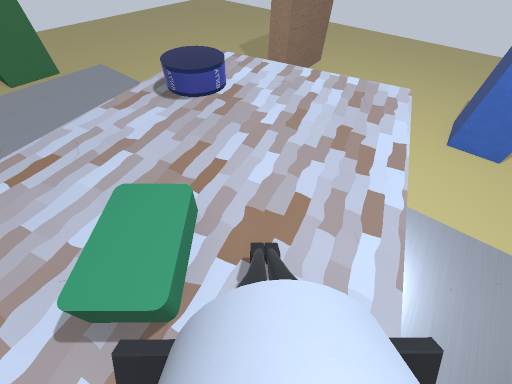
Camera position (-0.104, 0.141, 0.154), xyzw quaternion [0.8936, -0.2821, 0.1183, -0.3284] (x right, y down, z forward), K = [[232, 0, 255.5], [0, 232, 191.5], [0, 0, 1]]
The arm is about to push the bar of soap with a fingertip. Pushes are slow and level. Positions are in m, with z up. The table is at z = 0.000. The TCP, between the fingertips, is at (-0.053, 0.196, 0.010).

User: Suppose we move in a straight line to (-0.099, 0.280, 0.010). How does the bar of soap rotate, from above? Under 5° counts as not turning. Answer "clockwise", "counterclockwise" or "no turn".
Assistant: counterclockwise

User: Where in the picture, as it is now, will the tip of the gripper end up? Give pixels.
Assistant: (154, 198)

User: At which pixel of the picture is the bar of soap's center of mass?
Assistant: (143, 244)

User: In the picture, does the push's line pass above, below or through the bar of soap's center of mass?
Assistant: Above it

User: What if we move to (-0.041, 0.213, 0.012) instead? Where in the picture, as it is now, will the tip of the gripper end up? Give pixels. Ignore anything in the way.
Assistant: (263, 220)

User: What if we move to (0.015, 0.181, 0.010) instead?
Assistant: (347, 215)

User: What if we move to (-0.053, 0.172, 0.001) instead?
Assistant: (285, 280)
